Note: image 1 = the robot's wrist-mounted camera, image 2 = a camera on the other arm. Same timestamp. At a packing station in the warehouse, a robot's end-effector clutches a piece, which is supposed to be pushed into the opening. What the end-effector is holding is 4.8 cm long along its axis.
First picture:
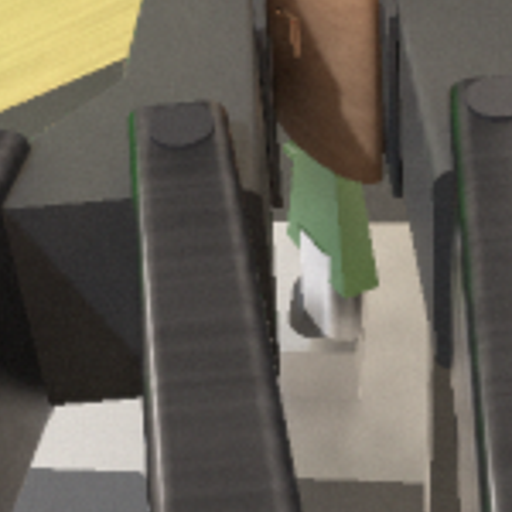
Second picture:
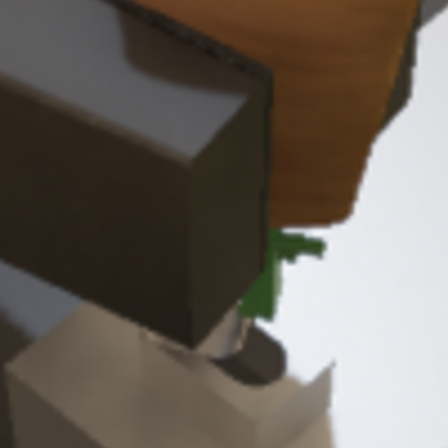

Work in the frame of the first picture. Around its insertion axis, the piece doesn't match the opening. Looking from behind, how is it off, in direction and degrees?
Counter-clockwise by 33°
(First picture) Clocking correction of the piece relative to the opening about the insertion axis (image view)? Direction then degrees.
CW 33 deg
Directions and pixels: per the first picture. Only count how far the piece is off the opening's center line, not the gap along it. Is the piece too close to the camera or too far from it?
Too close
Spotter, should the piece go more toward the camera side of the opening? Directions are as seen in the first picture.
No
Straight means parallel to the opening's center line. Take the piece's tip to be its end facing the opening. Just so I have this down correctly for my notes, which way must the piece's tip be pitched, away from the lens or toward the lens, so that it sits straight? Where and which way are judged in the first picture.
Away
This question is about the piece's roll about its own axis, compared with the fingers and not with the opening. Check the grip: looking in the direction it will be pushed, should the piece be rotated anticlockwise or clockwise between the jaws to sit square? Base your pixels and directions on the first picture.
It should be rotated clockwise between the jaws.
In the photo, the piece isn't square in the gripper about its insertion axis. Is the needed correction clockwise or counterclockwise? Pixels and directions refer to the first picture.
Clockwise
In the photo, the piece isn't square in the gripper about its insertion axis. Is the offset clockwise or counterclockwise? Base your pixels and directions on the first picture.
Counterclockwise
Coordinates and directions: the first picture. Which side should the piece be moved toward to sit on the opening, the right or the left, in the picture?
left
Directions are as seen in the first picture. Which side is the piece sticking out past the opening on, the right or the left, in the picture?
right
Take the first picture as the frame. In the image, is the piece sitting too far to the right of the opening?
Yes
